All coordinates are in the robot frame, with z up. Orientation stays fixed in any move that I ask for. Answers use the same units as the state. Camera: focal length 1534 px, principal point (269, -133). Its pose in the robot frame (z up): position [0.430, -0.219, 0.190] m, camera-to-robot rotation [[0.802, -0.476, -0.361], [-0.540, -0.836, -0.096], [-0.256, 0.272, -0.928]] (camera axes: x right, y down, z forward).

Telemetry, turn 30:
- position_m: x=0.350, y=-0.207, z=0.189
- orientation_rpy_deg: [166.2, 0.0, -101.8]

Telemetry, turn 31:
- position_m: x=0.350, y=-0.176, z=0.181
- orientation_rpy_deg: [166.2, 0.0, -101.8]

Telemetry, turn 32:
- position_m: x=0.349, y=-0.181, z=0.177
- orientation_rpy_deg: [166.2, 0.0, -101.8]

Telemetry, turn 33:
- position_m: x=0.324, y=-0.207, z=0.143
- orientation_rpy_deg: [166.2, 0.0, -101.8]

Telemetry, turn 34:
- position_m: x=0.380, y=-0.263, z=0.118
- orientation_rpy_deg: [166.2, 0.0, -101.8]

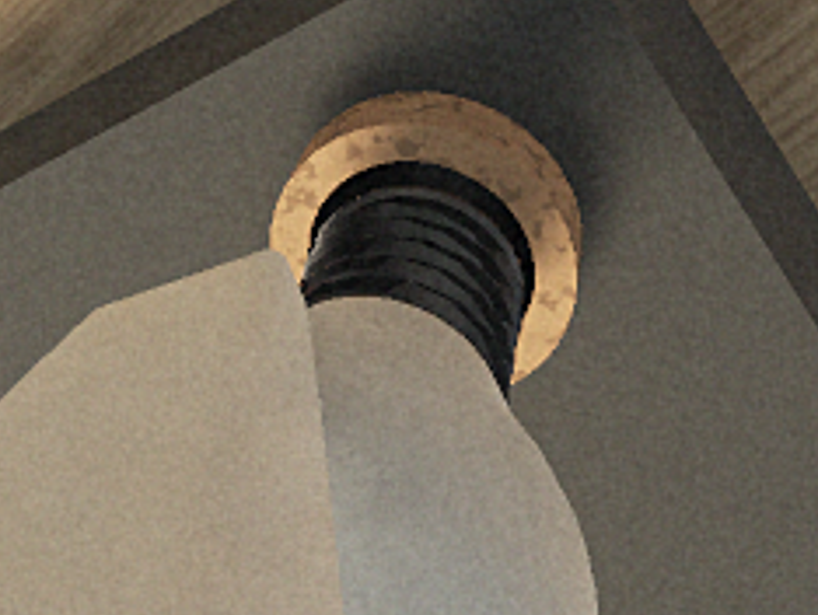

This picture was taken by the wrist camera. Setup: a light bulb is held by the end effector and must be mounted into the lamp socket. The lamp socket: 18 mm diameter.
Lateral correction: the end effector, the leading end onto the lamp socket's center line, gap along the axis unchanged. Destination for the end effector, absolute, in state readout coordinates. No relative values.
x=0.380, y=-0.263, z=0.118

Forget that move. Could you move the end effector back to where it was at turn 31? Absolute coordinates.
x=0.350, y=-0.176, z=0.181

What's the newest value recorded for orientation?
[166.2, 0.0, -101.8]

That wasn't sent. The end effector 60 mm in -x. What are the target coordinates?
x=0.320, y=-0.263, z=0.118
